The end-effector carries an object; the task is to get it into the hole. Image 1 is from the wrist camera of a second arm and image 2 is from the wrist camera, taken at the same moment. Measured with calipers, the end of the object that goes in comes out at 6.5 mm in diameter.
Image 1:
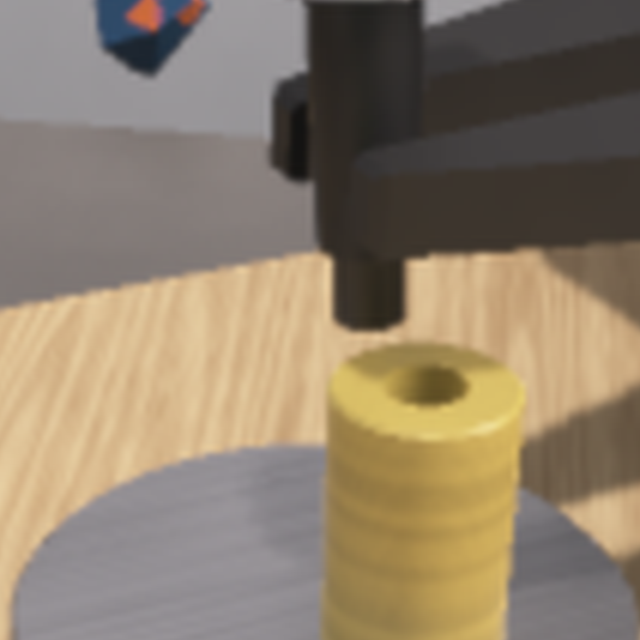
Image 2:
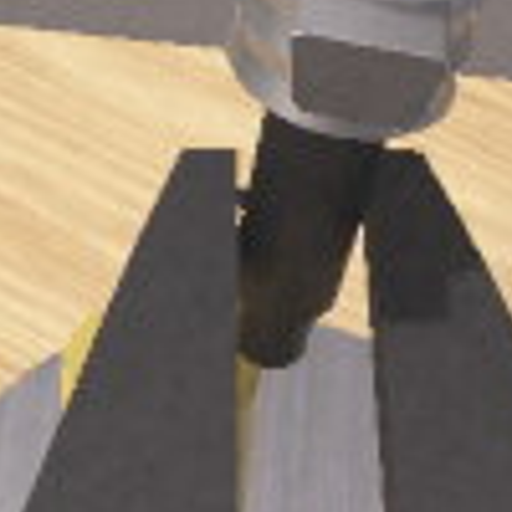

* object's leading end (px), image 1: (369, 319)
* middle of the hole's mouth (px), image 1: (425, 385)
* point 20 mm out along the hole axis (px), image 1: (439, 161)
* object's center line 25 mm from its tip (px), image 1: (364, 30)
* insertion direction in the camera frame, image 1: [0.01, 0.83, 0.55]
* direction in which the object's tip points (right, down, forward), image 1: [0.06, 0.88, 0.47]
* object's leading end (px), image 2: (268, 342)
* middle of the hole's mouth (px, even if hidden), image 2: (162, 360)
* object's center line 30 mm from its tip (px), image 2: (343, 57)
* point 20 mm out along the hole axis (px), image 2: (174, 179)
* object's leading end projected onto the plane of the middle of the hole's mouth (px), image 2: (265, 362)
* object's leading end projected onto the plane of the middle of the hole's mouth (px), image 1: (368, 344)
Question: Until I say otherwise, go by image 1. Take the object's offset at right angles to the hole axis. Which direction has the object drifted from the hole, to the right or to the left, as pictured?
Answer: It has drifted to the left.
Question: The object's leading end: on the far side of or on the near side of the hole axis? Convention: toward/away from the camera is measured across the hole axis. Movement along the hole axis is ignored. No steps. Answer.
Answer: far side
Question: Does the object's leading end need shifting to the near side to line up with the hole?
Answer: yes
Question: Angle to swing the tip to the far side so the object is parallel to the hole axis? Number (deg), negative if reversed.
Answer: 5
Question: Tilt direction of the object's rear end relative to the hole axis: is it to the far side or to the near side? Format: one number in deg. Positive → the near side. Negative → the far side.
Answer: -5
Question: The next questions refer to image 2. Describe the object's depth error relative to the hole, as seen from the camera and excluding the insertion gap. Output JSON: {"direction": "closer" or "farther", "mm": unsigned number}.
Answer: {"direction": "farther", "mm": 1.0}
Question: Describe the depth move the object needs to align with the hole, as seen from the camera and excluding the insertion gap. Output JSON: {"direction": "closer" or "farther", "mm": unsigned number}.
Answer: {"direction": "closer", "mm": 1.0}
